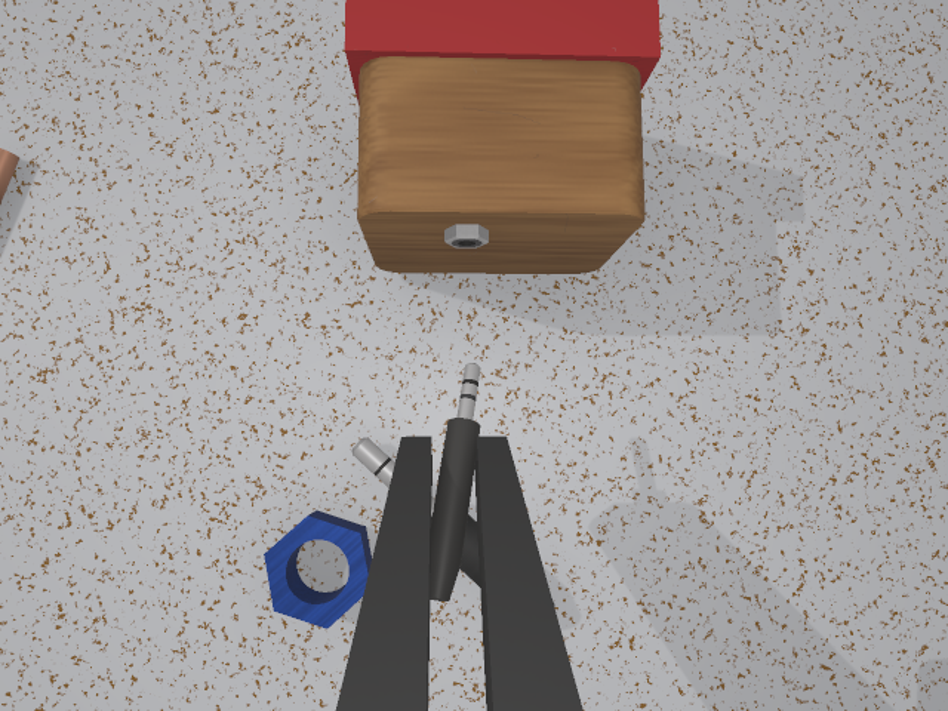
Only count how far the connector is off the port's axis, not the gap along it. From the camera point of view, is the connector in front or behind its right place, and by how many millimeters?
In front, 4.5 mm
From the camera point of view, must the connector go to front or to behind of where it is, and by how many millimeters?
To behind, 4.5 mm
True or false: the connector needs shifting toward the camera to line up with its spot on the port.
False
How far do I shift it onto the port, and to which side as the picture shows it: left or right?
1.3 mm to the left
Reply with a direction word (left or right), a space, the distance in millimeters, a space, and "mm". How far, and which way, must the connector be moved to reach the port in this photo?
left 1.3 mm
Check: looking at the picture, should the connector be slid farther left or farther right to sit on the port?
Farther left
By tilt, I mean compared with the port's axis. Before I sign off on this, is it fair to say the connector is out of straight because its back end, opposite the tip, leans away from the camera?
No
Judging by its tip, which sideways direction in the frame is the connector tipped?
Right
